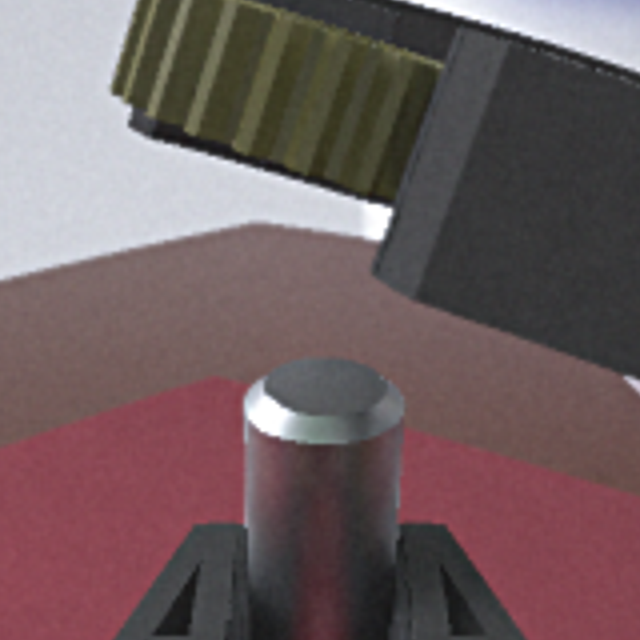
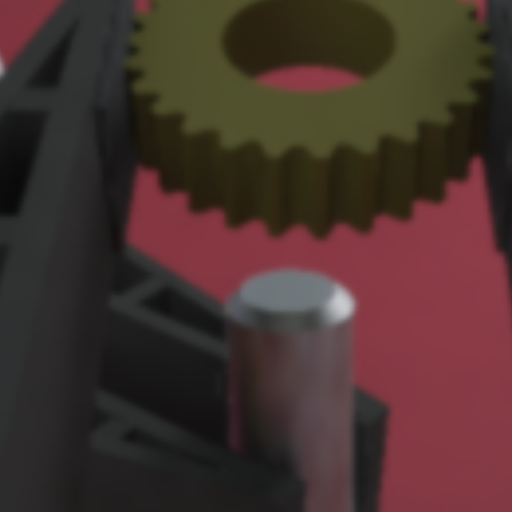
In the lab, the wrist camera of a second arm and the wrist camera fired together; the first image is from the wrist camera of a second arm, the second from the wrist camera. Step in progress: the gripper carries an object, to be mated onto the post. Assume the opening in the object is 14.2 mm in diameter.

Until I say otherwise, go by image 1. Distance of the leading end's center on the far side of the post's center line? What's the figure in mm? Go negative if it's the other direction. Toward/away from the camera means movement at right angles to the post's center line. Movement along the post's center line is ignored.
2
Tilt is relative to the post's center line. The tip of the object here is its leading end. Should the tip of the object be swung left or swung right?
It should be swung right.
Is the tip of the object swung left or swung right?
It's swung left.
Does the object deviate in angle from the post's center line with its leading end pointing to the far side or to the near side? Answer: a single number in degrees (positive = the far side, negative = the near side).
-12
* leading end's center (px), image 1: [329, 152]
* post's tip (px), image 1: [325, 385]
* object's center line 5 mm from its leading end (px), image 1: [353, 82]
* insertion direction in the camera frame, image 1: [-0.02, 0.76, 0.65]
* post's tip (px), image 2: [288, 290]
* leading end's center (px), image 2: [308, 116]
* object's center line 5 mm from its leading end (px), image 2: [308, 68]
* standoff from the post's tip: 17 mm
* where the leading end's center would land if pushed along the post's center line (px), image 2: [310, 295]
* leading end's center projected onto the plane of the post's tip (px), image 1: [325, 370]
